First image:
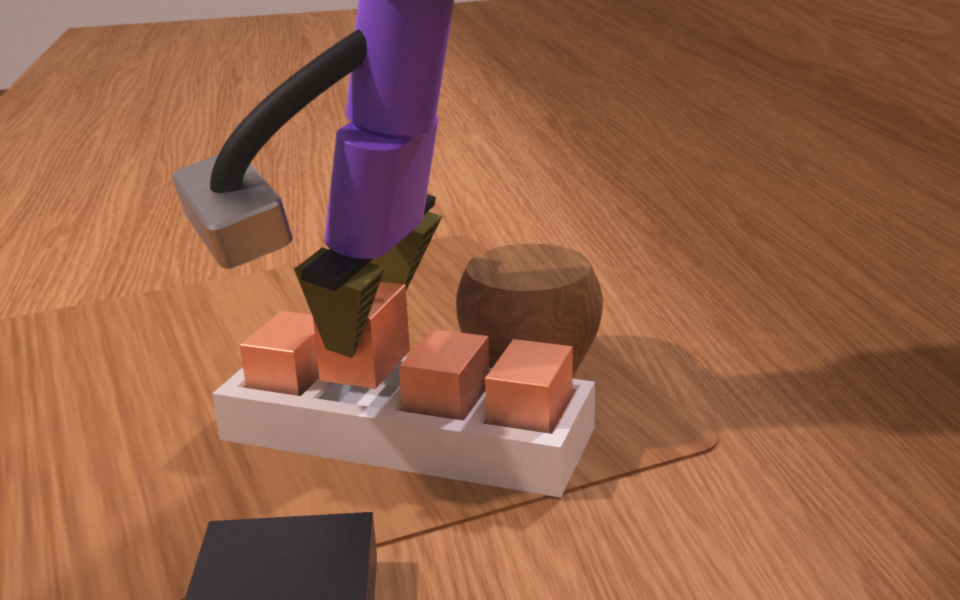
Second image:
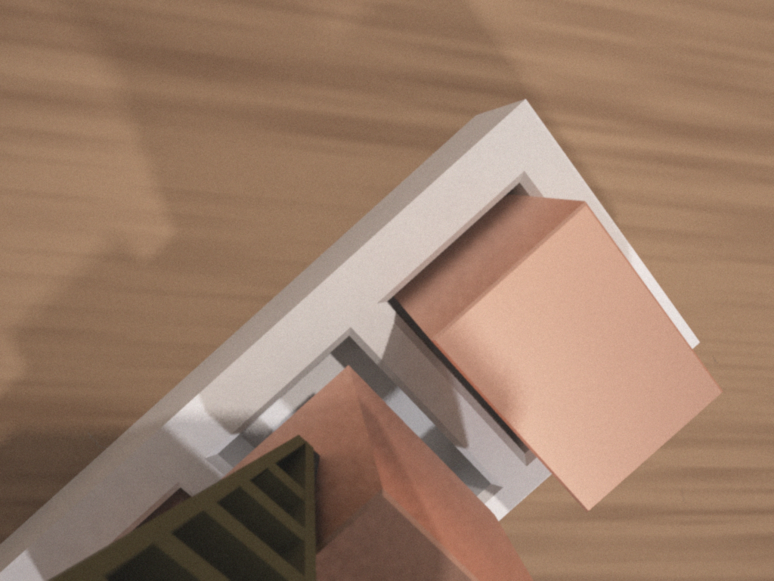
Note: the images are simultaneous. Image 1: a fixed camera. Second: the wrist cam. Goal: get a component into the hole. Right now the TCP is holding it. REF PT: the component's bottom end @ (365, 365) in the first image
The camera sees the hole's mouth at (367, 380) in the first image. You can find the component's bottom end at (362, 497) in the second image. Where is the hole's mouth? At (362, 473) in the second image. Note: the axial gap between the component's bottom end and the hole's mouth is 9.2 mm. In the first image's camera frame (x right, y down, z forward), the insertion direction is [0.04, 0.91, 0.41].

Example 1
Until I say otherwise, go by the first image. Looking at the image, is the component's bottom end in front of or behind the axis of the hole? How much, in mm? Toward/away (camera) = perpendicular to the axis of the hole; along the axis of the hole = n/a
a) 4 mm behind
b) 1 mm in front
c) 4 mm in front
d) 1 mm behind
b
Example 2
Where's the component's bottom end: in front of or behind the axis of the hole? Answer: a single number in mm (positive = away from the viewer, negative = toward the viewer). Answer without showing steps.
-1
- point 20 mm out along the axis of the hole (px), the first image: (364, 346)
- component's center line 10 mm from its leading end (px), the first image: (364, 348)
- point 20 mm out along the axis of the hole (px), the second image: (377, 537)
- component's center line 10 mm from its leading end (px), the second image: (369, 532)
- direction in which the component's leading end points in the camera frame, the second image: [-0.16, -0.20, 0.97]
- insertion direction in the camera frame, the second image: [-0.16, -0.20, 0.97]
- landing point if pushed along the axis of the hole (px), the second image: (356, 471)
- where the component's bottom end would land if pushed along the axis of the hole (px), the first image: (367, 381)
